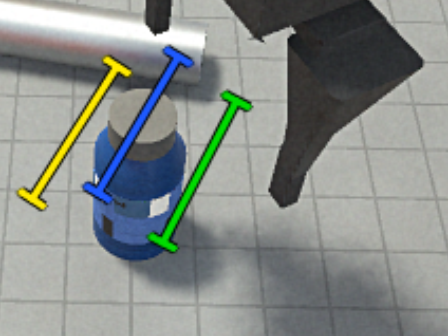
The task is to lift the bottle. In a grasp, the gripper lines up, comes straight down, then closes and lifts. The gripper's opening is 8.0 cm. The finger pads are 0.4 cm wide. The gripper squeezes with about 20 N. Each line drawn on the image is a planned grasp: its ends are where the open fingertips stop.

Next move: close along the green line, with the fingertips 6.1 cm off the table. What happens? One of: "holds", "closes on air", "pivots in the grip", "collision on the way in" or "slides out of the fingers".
closes on air
